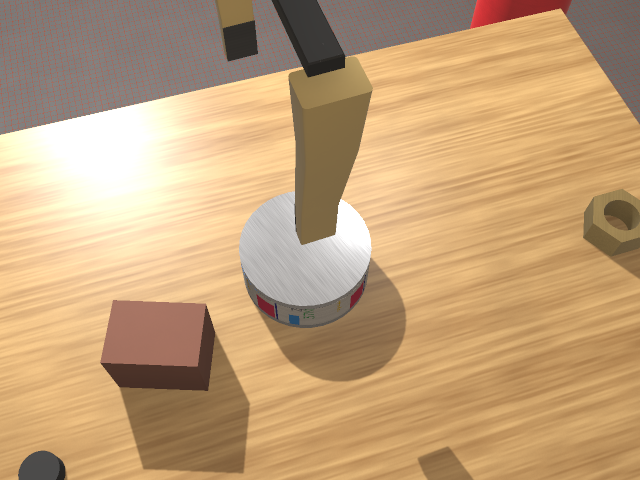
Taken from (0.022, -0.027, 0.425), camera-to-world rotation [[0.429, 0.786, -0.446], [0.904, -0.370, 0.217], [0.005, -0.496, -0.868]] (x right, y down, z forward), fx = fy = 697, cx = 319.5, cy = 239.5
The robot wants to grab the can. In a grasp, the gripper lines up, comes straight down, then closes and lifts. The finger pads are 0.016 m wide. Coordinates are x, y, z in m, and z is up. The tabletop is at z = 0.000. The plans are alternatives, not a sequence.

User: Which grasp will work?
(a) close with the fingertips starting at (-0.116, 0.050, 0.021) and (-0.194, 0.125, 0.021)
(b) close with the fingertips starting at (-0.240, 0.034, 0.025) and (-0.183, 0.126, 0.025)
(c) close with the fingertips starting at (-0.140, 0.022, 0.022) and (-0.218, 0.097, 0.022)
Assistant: (c)

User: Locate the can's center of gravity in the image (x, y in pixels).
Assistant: (305, 258)

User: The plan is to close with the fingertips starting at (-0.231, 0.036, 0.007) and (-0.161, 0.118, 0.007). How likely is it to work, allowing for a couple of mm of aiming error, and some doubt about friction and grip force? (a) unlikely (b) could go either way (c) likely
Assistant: c

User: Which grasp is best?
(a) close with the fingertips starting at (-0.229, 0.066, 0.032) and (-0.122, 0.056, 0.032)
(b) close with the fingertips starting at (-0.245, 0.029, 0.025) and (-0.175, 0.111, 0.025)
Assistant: (a)
